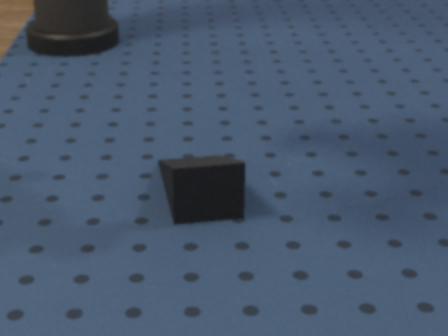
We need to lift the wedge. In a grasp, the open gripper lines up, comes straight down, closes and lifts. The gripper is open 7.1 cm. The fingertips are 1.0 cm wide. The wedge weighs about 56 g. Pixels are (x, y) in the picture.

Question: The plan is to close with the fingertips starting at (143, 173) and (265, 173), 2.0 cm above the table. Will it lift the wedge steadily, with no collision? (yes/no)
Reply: yes
